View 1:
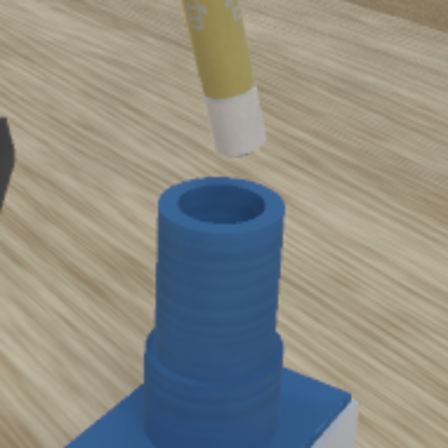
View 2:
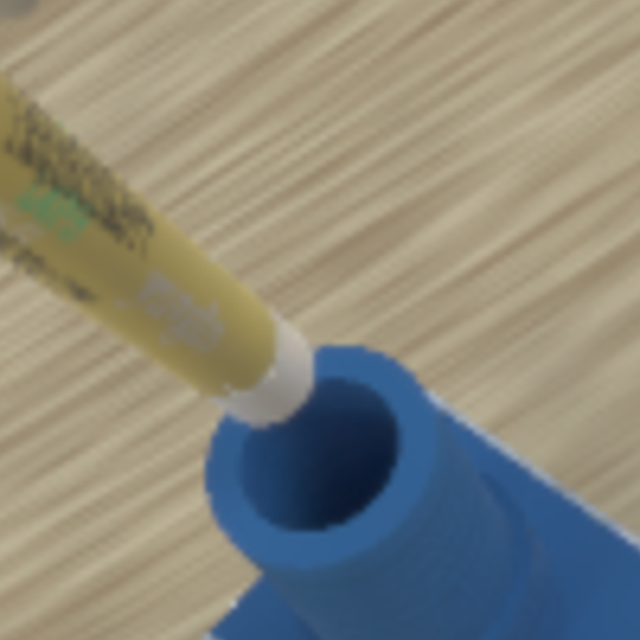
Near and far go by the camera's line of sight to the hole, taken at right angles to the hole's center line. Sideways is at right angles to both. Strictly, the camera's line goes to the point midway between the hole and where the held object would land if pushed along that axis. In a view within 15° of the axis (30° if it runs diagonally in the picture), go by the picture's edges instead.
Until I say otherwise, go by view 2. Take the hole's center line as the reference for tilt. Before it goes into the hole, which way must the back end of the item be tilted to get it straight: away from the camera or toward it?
The back end must be tilted 13° away from the camera.
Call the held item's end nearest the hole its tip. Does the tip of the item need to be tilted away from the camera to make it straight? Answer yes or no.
no
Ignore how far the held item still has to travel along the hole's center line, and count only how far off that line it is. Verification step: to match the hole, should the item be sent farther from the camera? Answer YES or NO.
NO
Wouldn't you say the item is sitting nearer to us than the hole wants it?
No
